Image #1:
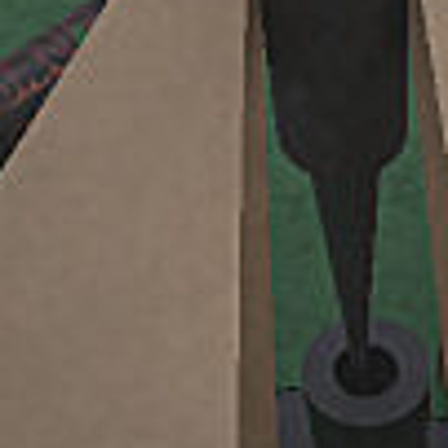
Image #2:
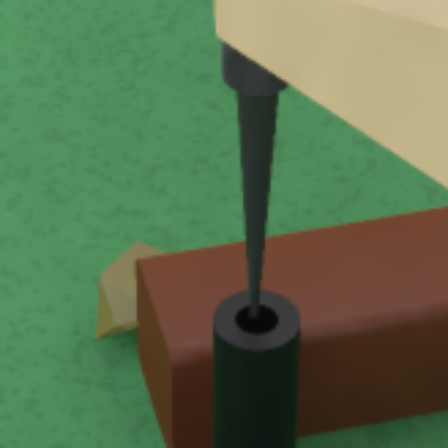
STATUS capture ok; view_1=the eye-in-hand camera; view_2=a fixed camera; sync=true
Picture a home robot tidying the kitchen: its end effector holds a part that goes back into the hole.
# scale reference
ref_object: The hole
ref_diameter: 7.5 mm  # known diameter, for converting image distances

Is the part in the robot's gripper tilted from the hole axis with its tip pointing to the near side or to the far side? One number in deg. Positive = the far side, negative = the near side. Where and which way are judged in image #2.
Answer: 0.0
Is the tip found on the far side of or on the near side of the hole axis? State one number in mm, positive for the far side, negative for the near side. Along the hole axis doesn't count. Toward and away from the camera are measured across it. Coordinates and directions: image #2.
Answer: -0.6
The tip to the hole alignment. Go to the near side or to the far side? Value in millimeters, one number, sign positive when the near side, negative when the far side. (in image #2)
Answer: -0.6
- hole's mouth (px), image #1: (366, 370)
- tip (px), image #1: (359, 364)
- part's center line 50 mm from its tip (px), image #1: (342, 134)
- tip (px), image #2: (254, 315)
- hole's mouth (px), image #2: (256, 319)
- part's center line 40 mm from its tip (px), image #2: (257, 130)
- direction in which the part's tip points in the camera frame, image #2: [0.04, 0.74, 0.67]
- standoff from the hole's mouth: 1.5 mm
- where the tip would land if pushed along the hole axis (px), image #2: (254, 321)
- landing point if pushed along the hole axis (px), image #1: (359, 369)
